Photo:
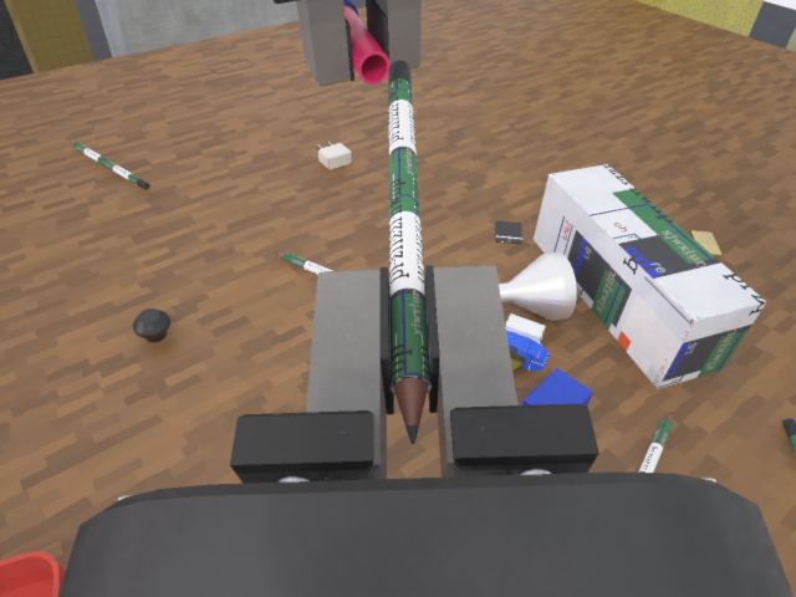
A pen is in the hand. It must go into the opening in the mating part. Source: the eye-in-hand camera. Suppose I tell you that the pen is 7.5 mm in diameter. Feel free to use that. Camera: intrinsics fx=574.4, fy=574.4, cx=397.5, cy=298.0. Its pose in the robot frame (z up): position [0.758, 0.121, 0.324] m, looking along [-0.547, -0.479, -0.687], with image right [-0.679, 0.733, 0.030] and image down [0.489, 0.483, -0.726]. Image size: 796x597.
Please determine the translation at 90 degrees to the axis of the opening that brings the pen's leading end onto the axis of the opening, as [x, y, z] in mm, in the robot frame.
[3.2, -2.1, -6.3]

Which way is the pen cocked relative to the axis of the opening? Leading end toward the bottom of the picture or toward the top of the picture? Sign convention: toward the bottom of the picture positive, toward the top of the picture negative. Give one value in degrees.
-1

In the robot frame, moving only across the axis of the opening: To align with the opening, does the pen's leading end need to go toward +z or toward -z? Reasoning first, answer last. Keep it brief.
Move to the right ≈ -4.1 mm, along [-0.88, 0.48, 0.05]
Move toward the bottom of the picture ≈ 6.1 mm, along [-0.06, -0.02, -1.00]
z: -4.1 × 0.05 + 6.1 × -1.0 = -6.3 mm
=> -z

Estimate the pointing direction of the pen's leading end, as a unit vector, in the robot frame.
[-0.72, -0.69, 0.07]

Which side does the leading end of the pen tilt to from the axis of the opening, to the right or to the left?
Right

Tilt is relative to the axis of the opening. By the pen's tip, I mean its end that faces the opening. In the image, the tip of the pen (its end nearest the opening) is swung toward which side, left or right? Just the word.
right

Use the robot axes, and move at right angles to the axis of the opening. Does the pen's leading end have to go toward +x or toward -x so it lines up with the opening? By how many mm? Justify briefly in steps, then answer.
Move to the right ≈ -4.1 mm, along [-0.88, 0.48, 0.05]
Move toward the bottom of the picture ≈ 6.1 mm, along [-0.06, -0.02, -1.00]
x: -4.1 × -0.88 + 6.1 × -0.06 = 3.2 mm
=> 3.2 mm +x

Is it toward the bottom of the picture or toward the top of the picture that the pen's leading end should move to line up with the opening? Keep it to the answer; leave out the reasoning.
Down

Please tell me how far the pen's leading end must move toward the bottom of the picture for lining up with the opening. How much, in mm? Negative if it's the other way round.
+6.1

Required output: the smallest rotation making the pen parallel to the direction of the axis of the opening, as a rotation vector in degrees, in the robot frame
[2, 0, 17]

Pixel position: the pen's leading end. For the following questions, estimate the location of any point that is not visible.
[399, 69]

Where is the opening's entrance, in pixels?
[374, 68]

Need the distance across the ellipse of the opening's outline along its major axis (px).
28

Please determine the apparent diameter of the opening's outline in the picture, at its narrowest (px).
24

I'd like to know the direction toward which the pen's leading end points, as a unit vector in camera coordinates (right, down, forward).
[-0.01, -0.73, 0.68]

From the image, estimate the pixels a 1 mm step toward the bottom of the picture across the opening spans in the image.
2.7

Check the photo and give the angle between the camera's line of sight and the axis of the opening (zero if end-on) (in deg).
29

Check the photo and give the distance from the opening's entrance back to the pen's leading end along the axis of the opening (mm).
16.7

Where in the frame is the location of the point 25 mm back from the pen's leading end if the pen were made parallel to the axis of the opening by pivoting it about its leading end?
[424, 104]

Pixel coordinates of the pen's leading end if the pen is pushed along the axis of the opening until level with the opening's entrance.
[384, 49]
